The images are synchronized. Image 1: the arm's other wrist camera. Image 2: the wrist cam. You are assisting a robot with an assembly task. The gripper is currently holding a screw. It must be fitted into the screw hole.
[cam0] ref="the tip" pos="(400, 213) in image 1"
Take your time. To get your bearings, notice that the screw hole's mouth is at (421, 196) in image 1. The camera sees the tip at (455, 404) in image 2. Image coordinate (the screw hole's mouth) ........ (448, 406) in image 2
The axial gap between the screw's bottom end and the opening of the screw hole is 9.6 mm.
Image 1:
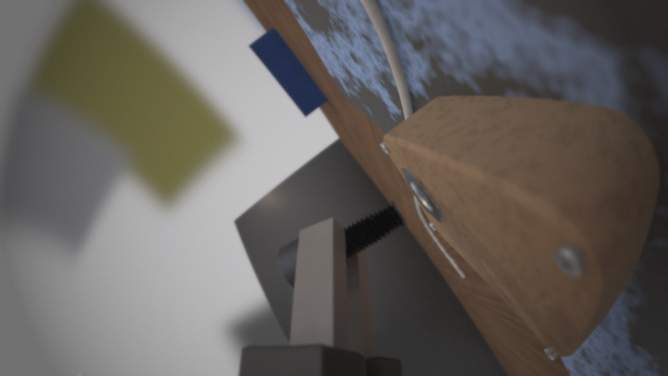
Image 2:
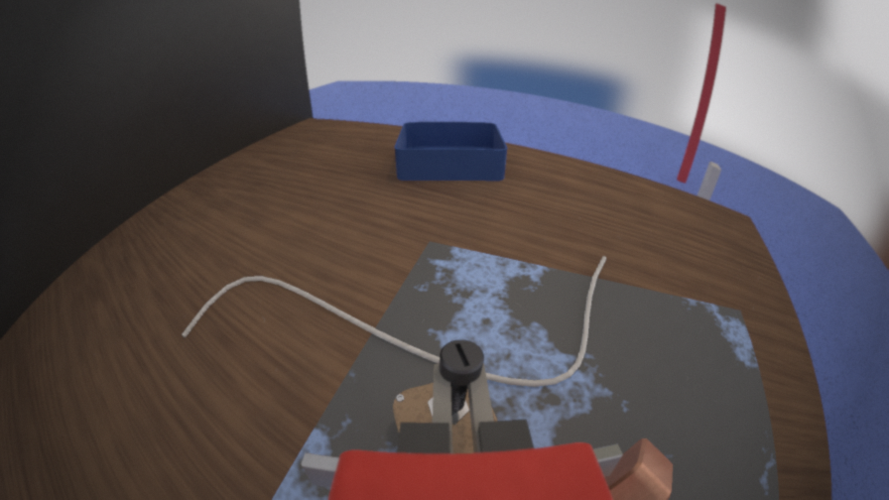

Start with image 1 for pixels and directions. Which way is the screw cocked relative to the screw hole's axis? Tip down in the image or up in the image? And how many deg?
7° down
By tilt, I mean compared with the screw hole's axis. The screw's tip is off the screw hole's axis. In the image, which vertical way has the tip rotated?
Down
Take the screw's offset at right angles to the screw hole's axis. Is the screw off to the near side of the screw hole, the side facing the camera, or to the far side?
near
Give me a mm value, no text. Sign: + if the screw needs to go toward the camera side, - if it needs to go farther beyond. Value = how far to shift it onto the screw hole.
-4.5
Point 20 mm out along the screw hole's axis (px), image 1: (374, 231)
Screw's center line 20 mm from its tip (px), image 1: (346, 243)
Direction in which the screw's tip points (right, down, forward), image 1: [0.85, -0.50, -0.16]
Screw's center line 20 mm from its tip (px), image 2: (458, 383)
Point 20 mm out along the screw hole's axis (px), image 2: (448, 390)
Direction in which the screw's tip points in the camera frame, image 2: [-0.04, 0.84, 0.54]
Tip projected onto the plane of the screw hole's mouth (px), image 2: (454, 410)
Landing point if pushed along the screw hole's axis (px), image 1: (423, 195)
